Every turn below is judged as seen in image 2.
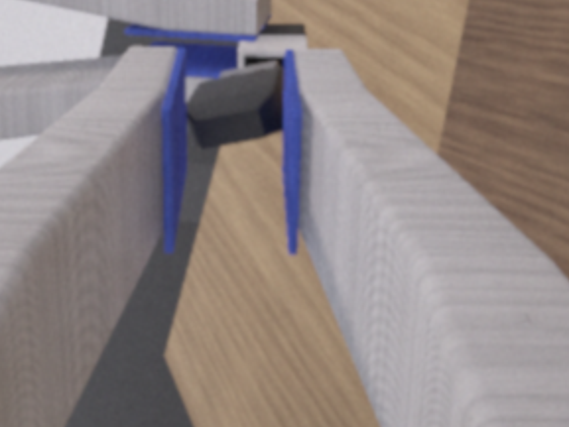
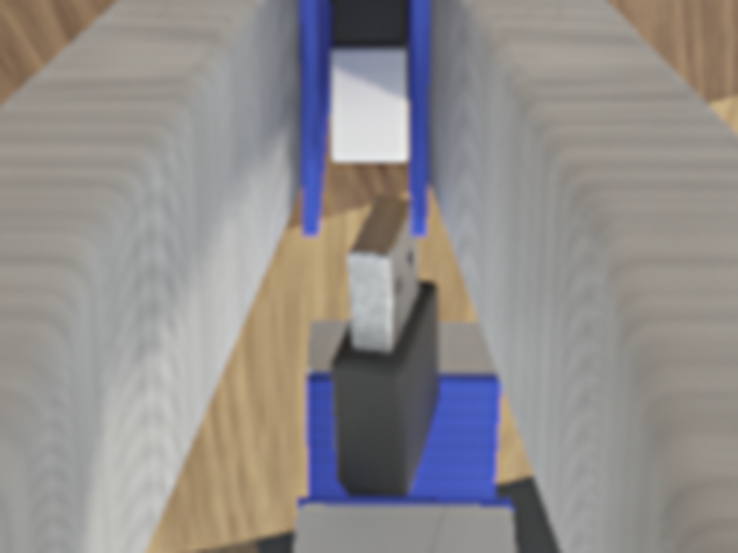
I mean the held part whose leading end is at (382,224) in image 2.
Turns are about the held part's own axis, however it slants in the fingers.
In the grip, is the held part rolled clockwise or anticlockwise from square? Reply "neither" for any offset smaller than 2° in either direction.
clockwise
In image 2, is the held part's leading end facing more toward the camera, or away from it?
toward
